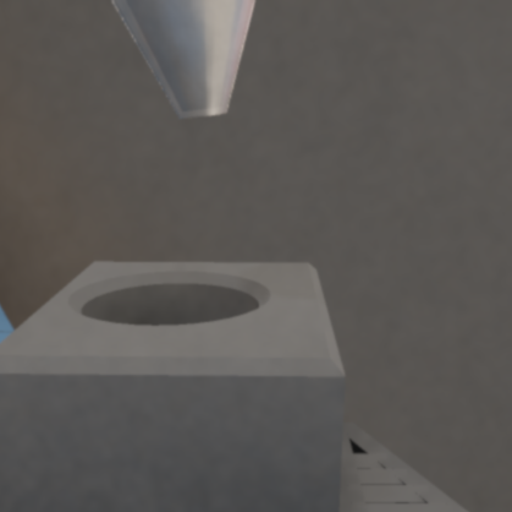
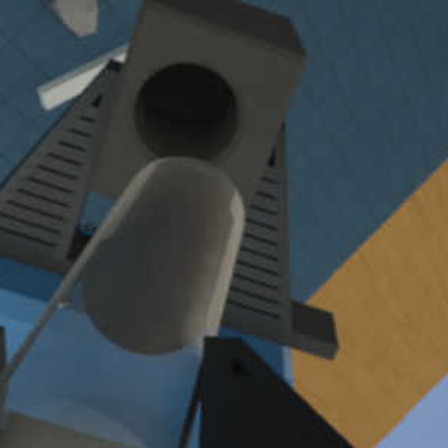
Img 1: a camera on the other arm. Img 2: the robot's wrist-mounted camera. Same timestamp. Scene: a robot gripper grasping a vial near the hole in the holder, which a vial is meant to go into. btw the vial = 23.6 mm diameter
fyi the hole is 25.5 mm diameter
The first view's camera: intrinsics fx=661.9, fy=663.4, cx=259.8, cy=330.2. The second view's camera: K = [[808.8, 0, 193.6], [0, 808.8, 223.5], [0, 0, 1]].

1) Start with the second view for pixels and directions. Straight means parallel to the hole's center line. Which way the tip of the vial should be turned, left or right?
It should be turned to the left.

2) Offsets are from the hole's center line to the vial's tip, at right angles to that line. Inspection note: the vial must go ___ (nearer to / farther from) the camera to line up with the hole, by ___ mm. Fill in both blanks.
Nearer to, 6.2 mm

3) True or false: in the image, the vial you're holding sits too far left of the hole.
False

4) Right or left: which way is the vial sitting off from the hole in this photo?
right
